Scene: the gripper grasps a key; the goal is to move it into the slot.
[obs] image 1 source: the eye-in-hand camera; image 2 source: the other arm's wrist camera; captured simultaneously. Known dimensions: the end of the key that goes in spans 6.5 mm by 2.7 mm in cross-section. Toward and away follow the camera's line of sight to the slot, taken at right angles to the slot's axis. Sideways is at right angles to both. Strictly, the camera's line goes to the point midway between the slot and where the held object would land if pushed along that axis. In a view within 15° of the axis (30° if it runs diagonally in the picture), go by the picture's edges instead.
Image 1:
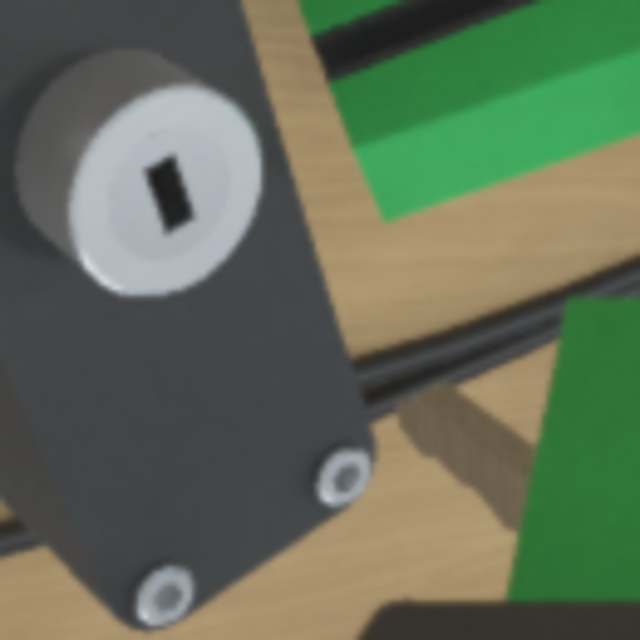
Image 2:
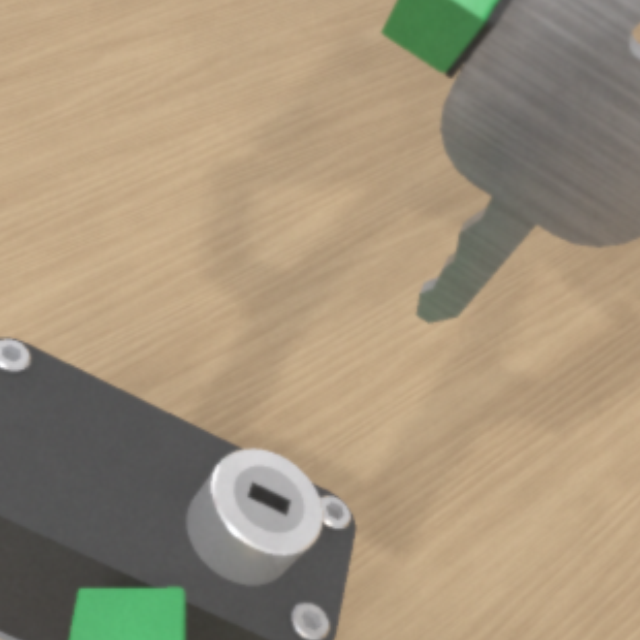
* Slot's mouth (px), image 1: (169,194)
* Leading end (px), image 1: (411,407)
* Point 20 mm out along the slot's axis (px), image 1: (289,279)
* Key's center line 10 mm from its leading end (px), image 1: (492,468)
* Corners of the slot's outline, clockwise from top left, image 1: (143,169), (174,152), (196,217), (165,235)
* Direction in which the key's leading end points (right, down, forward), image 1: [-0.70, -0.36, 0.62]
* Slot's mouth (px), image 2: (269,498)
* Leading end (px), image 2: (424,313)
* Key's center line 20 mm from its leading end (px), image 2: (521,194)
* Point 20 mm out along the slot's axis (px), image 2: (329,428)
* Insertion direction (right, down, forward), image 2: [-0.37, 0.53, 0.76]
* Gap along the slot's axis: 42.5 mm
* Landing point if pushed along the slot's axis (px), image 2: (279,485)
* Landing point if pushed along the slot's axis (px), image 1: (134,204)

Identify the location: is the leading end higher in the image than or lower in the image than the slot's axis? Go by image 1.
Lower

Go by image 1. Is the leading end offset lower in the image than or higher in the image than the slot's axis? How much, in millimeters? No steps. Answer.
2.6 mm lower

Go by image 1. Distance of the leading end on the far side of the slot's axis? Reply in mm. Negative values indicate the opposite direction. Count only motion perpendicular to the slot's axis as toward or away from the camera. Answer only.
-2.5

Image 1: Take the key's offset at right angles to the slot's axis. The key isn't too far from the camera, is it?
No, it isn't.

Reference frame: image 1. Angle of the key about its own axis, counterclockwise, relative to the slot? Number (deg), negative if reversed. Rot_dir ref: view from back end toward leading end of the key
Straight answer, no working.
-8
